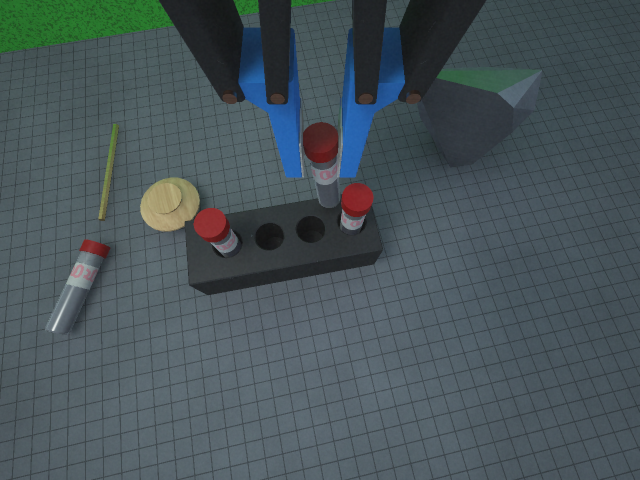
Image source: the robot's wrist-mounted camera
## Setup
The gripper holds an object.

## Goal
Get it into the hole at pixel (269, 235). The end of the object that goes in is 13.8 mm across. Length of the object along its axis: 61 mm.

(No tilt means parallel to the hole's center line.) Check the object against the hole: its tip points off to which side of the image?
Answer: Right
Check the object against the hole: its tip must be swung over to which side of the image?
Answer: Left
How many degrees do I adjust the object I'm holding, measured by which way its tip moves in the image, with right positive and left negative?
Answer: -5.5°
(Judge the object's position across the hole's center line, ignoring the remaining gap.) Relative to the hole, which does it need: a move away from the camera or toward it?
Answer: toward
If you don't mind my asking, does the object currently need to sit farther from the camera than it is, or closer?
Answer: closer
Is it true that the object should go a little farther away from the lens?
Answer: No
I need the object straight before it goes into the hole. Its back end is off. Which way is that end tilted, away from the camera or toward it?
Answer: Away from the camera.
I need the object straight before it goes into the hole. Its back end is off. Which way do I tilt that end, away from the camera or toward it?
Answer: Toward the camera.
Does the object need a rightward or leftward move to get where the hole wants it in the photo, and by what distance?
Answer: Leftward, 40.0 mm
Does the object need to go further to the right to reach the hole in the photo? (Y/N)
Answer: N
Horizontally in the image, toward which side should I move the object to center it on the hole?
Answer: The left.
